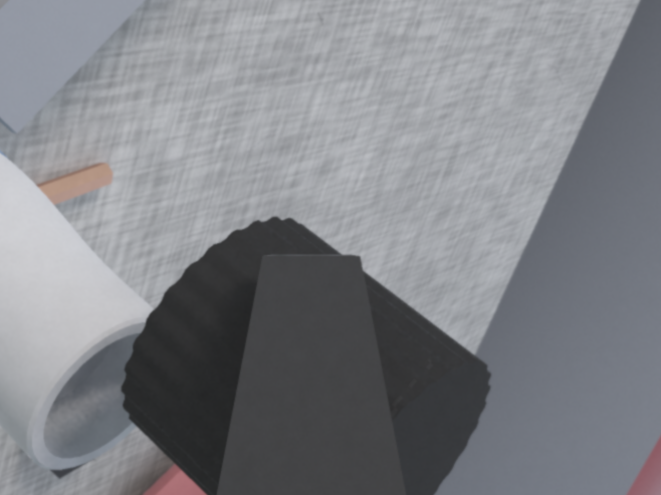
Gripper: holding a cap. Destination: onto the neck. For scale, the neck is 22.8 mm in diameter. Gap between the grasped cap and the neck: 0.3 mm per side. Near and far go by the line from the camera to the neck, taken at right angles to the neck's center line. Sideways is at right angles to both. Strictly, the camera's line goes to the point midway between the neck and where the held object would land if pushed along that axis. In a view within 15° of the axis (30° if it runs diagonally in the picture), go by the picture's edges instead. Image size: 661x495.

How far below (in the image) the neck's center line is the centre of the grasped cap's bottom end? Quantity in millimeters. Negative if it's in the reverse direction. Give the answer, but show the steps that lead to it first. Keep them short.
Leading end at [222, 324], neck at [107, 396]
Gap along the axis ≈ 11.7 mm
Pushed straight on, it lands at [155, 266]
Its miss has a component of 127.3 px toward the top of the picture
Scale that way ≈ 8.62 px/mm
Offset = 127.3 / 8.62 = 14.8 mm
Answer: -14.8

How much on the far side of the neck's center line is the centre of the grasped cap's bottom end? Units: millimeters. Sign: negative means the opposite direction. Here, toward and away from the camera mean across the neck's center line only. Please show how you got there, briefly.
Leading end at [222, 324], neck at [107, 396]
Gap along the axis ≈ 11.7 mm
Pushed straight on, it lands at [155, 266]
Its miss has a component of 54.2 px nearer to the camera
Scale that way ≈ 4.34 px/mm
Offset = 54.2 / 4.34 = 12.5 mm
Answer: -12.5

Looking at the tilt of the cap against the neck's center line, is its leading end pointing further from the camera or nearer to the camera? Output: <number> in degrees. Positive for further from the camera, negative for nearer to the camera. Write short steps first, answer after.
Leading end at [222, 324]
10 mm back along its center line: [285, 379]
If it were straight, that would be at [285, 379]
The difference has a component of 0.5 px further from the camera
At about 3.89 px/mm, that's 0.5 / 3.89 = 0.1 mm
Its back end leans asin(0.1 / 10) = 1° that way, so its leading end points nearer to the camera
Answer: -1
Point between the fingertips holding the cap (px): [311, 368]
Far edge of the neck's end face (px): [141, 421]
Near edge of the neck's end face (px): [70, 366]
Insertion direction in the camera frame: [-0.70, -0.50, 0.50]
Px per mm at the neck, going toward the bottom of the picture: 8.5
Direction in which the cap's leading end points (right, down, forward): [-0.71, -0.51, 0.49]
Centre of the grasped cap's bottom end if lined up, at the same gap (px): [169, 457]
